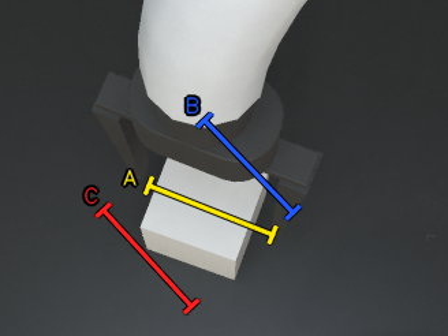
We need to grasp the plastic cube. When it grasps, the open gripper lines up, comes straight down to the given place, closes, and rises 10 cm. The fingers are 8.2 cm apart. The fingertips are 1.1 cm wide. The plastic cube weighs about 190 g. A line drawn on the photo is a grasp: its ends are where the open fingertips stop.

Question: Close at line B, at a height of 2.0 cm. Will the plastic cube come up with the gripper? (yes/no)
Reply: no
